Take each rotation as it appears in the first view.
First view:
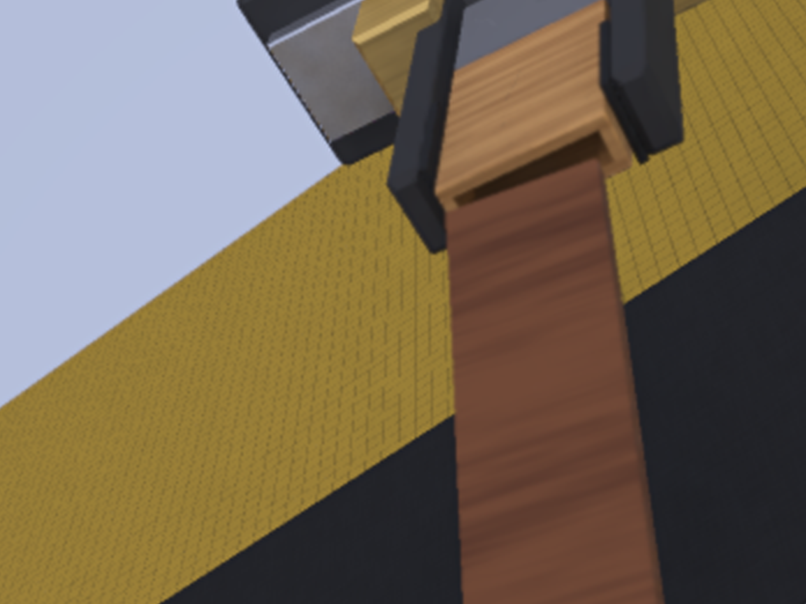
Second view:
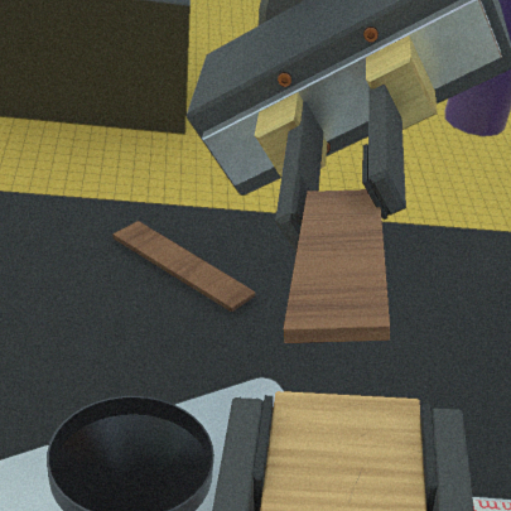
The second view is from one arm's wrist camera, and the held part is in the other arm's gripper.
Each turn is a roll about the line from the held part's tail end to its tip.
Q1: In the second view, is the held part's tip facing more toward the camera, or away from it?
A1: Toward

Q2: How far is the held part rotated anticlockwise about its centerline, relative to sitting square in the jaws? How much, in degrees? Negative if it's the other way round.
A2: 24.4

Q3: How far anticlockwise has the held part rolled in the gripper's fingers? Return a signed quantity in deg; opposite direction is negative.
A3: 24.4
